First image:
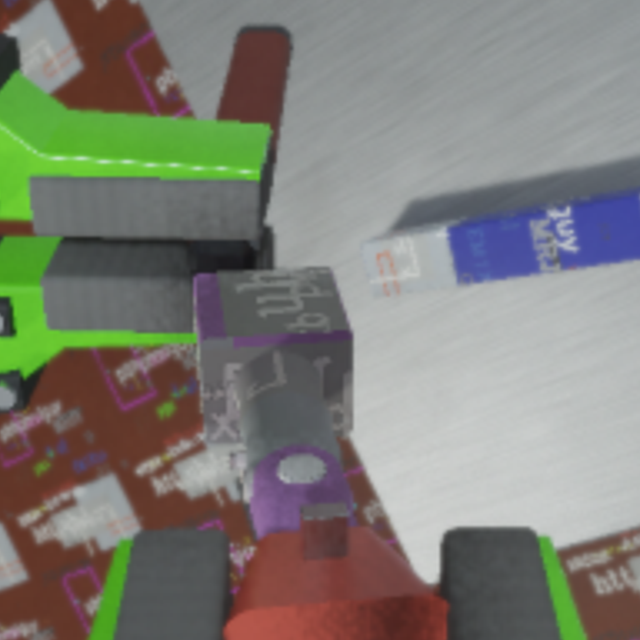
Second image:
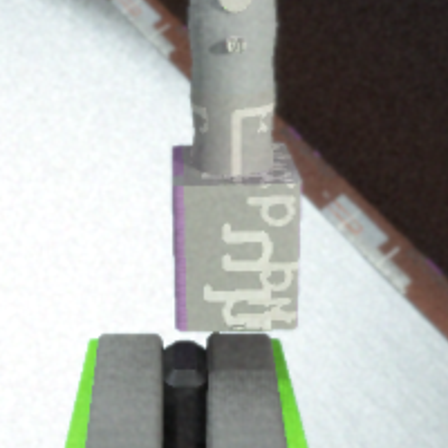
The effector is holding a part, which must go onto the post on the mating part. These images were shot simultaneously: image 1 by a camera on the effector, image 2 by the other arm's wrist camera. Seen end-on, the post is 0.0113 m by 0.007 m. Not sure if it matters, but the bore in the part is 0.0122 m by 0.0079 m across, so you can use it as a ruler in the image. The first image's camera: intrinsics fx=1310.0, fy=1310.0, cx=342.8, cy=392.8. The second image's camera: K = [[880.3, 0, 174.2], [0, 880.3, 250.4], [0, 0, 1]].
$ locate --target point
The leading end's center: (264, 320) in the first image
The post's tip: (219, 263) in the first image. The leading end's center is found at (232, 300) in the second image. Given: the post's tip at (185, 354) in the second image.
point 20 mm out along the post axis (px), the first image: (208, 322)
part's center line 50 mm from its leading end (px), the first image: (299, 491)
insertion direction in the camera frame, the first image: [0.01, -0.52, 0.85]
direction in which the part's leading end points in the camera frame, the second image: [0.02, 0.93, 0.37]
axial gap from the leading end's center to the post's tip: 5.1 mm
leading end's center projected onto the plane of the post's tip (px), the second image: (231, 327)
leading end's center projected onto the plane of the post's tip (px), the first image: (266, 305)
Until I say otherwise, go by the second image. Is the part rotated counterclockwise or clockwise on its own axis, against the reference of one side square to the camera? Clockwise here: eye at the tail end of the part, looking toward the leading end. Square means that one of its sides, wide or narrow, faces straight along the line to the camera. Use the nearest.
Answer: counterclockwise
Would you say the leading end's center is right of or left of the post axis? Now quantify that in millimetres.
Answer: right, 7.2 mm
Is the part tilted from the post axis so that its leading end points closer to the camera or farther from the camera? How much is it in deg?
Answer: closer, 9 deg
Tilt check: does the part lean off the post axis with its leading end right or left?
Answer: right
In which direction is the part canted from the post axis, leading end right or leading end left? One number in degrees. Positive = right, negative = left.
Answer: 2
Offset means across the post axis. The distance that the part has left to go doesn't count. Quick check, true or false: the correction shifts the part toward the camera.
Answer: True
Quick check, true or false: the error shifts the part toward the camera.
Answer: False
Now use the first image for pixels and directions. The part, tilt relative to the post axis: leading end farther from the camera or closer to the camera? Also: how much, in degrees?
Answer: farther, 3 deg
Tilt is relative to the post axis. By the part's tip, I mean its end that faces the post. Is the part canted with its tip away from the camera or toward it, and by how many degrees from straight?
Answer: Tip away from the camera, 3°
